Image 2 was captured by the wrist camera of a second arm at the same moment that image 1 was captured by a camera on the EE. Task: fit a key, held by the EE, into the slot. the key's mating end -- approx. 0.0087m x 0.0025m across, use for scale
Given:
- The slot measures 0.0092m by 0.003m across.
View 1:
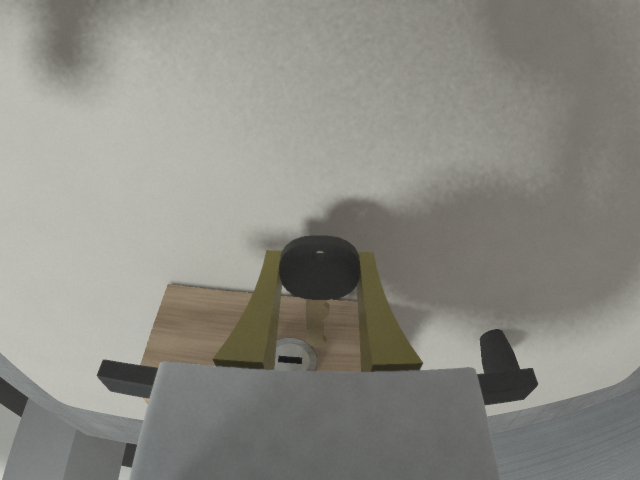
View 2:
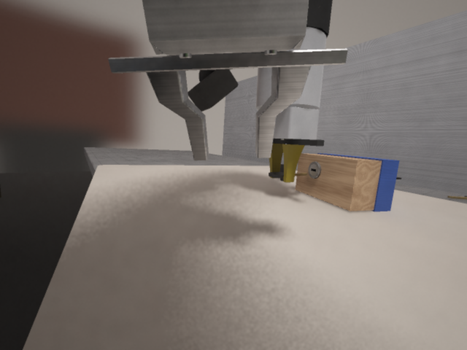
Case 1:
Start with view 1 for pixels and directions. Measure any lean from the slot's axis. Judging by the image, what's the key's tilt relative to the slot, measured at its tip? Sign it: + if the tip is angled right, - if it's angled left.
5.5°
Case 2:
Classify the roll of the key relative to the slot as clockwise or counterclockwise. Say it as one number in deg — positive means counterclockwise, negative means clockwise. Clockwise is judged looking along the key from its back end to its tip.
-0.4
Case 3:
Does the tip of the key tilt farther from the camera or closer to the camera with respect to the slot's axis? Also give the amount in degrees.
Closer, 1.3°
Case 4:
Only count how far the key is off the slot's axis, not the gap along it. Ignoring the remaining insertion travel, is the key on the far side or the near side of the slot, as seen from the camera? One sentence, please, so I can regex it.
It is on the far side.
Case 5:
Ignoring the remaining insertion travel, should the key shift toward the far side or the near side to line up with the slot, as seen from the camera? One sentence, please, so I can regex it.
It should shift toward the near side.
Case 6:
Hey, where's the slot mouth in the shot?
(290, 359)
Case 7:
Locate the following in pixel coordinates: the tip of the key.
(318, 344)
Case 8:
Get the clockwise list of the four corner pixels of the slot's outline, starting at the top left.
(278, 355), (302, 357), (302, 364), (277, 362)
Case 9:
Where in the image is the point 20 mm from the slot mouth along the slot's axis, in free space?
(292, 332)
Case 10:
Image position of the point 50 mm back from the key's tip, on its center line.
(320, 249)
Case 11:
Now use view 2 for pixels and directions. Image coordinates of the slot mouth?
(313, 170)
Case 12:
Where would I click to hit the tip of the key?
(306, 174)
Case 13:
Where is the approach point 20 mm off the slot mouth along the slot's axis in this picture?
(299, 169)
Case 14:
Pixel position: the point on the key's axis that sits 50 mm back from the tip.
(273, 175)
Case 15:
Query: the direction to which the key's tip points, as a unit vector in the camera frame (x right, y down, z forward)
[0.92, -0.03, 0.40]
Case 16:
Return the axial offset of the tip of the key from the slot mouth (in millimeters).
1.9 mm
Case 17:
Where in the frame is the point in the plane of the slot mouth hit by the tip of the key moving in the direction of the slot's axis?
(307, 174)
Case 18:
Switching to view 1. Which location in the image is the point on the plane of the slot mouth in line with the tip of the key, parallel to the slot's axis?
(317, 347)
